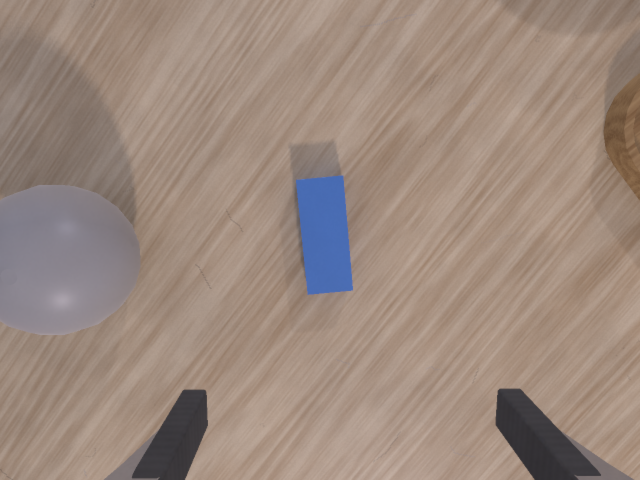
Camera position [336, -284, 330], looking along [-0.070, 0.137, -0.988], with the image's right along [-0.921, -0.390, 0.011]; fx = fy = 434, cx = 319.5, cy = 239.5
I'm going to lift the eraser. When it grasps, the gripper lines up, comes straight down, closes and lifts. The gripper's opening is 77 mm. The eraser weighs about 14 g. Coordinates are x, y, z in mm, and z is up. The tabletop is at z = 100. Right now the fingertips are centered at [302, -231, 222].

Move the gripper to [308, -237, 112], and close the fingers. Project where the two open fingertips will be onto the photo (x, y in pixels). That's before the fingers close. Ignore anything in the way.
[253, 278] and [403, 278]

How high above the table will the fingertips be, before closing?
12 mm

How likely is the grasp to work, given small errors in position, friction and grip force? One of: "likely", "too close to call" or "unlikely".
too close to call
